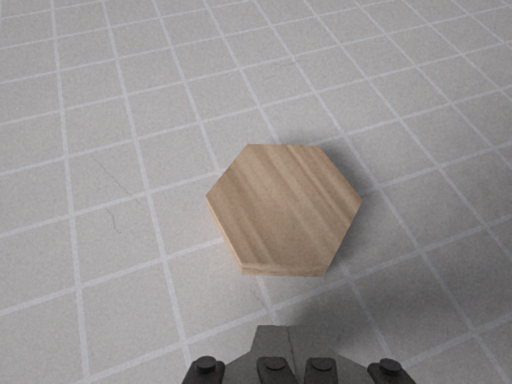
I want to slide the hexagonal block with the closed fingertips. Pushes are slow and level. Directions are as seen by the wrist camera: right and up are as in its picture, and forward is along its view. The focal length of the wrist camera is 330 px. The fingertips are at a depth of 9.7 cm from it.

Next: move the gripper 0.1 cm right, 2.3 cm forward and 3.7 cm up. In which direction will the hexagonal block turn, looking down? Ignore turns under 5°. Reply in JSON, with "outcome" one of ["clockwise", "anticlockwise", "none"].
{"outcome": "none"}
